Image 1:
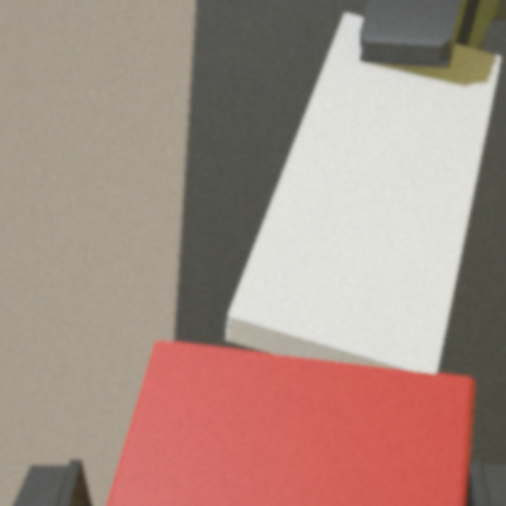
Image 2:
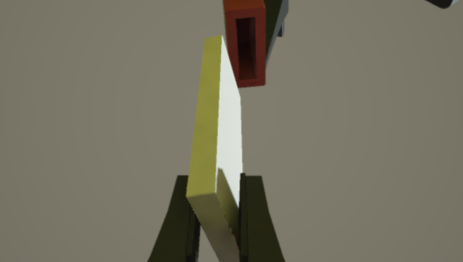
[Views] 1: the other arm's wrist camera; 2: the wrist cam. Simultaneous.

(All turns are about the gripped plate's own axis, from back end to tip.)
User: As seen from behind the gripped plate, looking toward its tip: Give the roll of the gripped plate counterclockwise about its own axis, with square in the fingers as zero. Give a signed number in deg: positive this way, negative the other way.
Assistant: +14

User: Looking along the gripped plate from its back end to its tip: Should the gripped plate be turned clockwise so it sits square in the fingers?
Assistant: yes

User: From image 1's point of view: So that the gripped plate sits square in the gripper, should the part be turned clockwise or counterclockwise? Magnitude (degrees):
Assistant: counterclockwise, 14°

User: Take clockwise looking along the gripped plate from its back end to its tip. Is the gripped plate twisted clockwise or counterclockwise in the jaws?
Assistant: counterclockwise
